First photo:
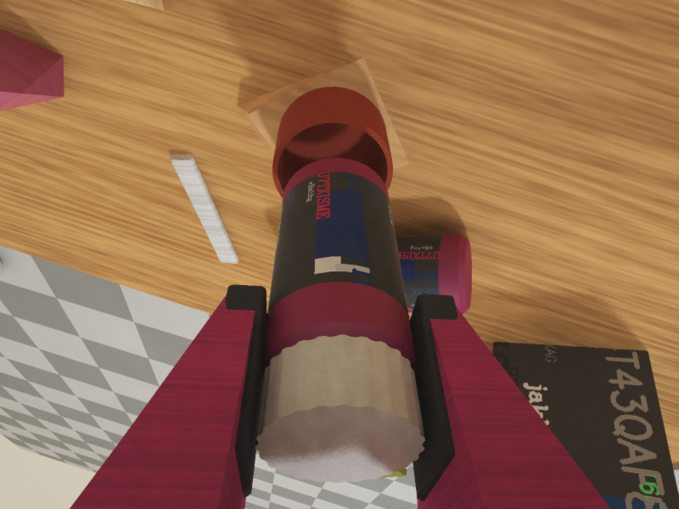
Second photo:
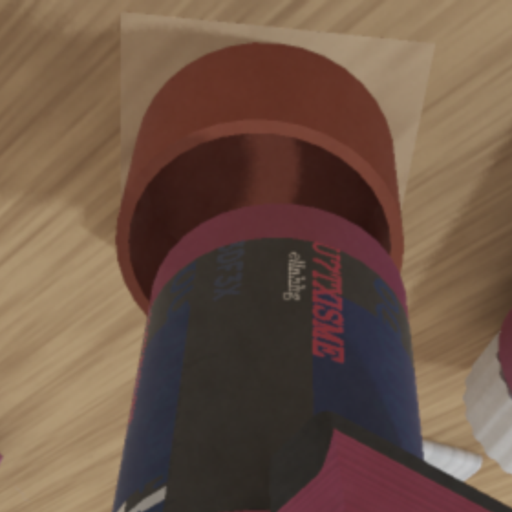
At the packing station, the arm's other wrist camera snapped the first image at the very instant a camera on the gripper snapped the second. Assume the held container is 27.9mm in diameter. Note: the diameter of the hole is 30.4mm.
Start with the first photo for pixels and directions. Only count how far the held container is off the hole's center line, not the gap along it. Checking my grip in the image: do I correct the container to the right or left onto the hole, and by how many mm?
Left, 1 mm

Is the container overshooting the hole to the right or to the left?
right

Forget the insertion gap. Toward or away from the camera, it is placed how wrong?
Too far away from the camera

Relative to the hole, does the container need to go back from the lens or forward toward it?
Forward toward the lens, 2 mm.
